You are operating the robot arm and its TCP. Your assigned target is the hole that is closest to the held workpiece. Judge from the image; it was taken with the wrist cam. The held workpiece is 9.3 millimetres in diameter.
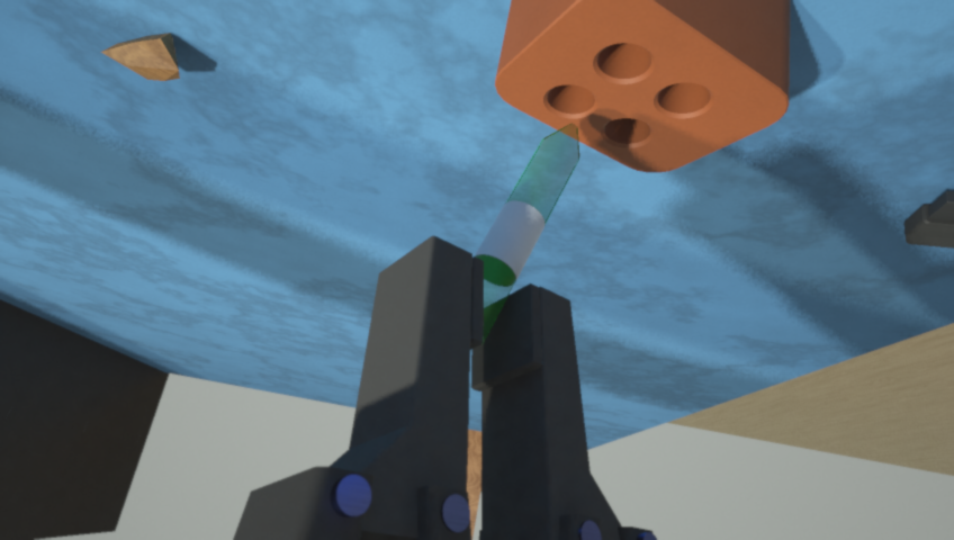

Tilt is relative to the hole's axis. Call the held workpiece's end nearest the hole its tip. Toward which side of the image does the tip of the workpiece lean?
Right
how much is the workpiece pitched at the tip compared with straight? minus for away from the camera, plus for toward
-13°
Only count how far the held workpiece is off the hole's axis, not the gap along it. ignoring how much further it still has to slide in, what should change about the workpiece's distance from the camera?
make it farther
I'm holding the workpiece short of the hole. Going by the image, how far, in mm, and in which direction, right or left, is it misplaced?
1.4 mm, right
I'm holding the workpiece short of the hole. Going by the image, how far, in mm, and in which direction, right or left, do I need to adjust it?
1.4 mm, left
